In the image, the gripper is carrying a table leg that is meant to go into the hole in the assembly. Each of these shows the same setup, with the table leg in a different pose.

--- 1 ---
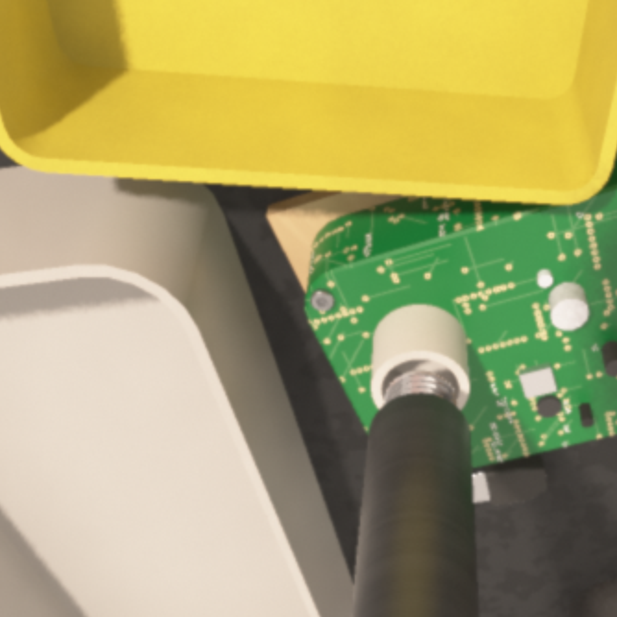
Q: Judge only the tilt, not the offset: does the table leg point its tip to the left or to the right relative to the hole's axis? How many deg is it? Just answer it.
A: 1° right
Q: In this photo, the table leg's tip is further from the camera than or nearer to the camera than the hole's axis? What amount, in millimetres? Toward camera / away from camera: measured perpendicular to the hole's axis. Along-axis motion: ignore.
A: 0.0 mm
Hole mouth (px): (420, 390)

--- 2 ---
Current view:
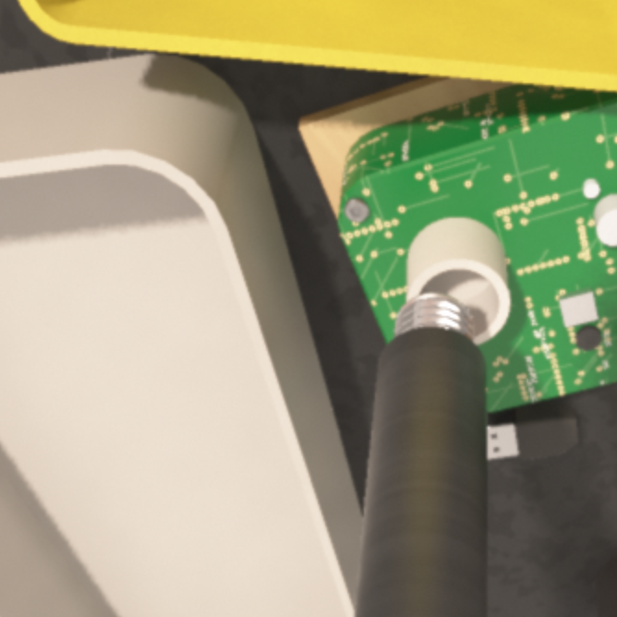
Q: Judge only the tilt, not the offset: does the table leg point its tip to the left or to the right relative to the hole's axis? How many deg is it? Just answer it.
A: 2° right
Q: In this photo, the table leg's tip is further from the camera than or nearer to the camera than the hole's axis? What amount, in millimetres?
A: 0.8 mm nearer
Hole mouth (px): (458, 305)

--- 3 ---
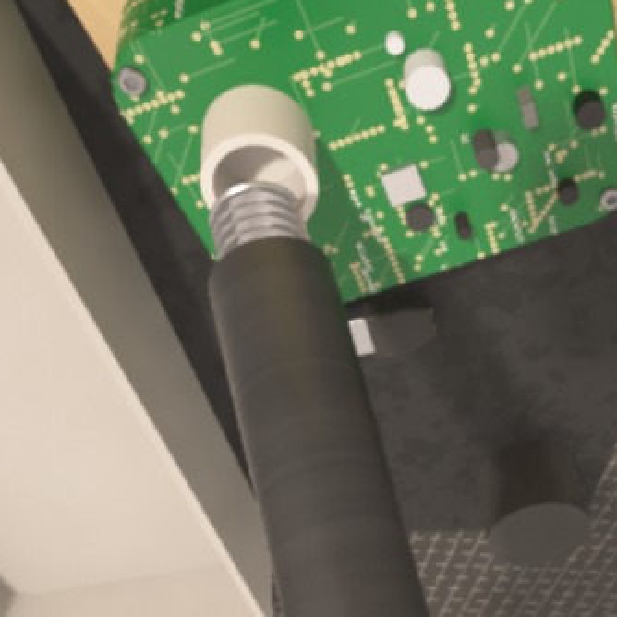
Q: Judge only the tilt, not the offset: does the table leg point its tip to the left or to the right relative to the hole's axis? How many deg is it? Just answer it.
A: 10° left
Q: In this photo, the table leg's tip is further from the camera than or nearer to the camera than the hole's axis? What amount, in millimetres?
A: 5.3 mm nearer
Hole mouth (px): (259, 188)

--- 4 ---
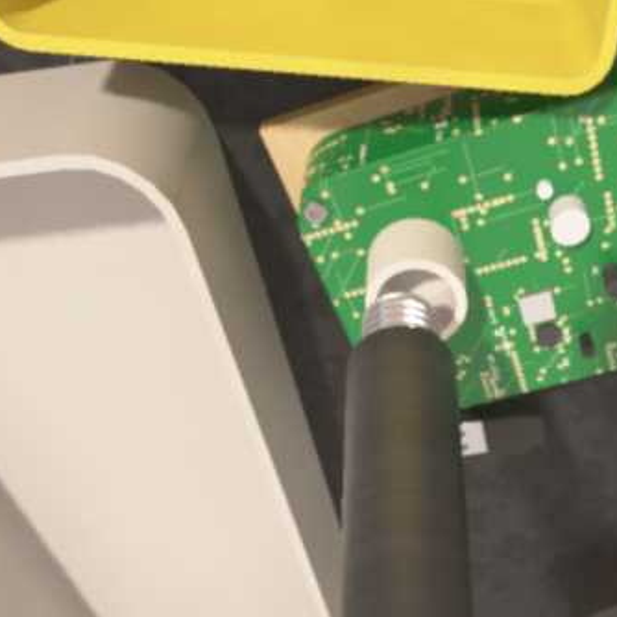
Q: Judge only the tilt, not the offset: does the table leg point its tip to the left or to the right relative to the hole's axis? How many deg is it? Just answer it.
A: 1° left
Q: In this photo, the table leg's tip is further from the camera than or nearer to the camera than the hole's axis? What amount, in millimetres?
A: 3.0 mm nearer
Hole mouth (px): (416, 305)

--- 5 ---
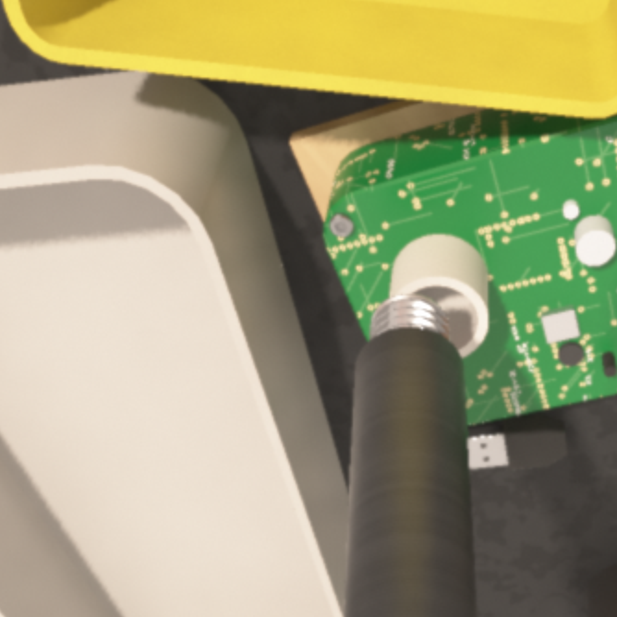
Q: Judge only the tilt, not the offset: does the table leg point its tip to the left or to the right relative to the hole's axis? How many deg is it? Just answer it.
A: 3° left
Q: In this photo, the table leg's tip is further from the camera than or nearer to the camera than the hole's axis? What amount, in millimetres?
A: 4.4 mm nearer
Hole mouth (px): (437, 321)

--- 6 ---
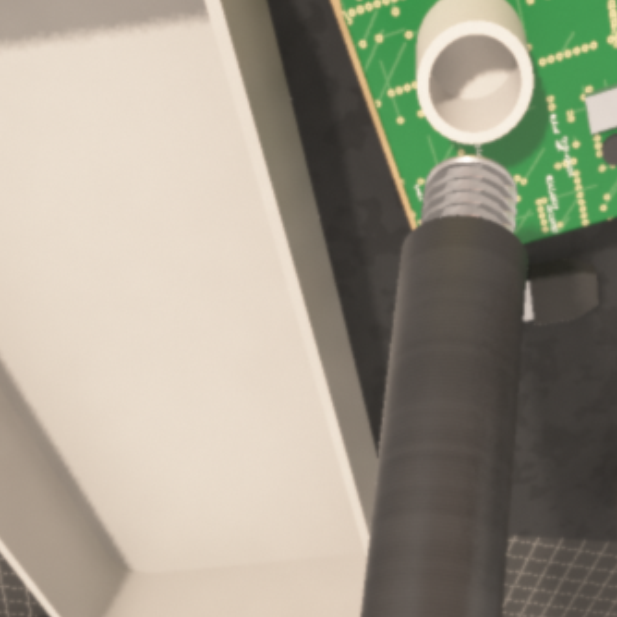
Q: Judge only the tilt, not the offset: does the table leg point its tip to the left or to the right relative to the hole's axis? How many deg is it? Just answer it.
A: 9° right
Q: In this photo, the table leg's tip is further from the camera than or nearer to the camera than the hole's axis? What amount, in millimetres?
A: 5.5 mm further
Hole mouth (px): (475, 85)

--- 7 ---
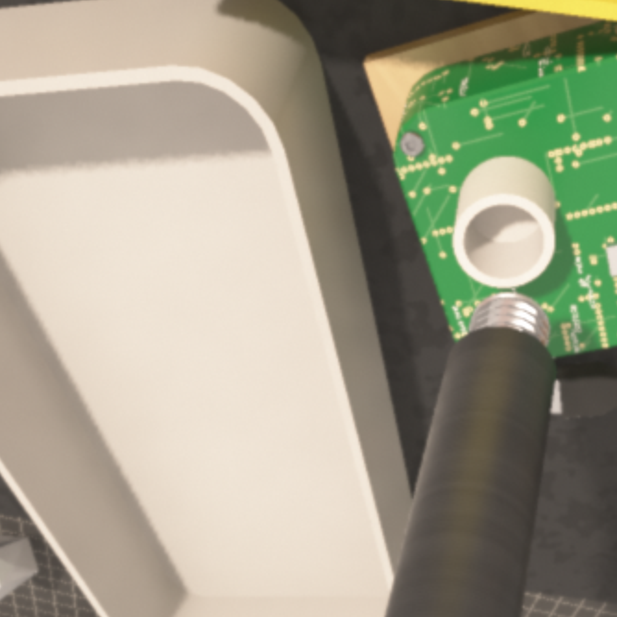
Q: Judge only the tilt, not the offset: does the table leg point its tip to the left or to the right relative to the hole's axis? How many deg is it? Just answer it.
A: 5° right
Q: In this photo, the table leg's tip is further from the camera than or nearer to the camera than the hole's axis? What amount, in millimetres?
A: 4.5 mm further
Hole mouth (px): (503, 242)

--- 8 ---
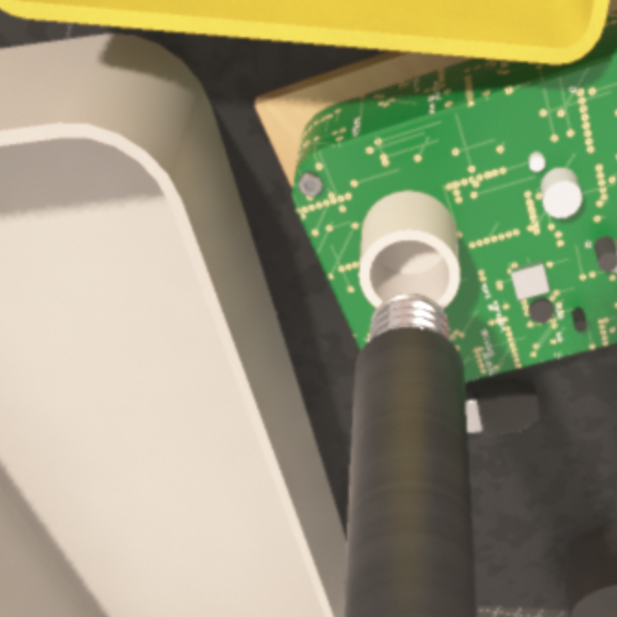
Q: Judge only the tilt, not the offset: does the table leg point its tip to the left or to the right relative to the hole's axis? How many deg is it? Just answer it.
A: 0°
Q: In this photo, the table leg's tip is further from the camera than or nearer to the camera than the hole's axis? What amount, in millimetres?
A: 0.0 mm
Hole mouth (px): (409, 276)
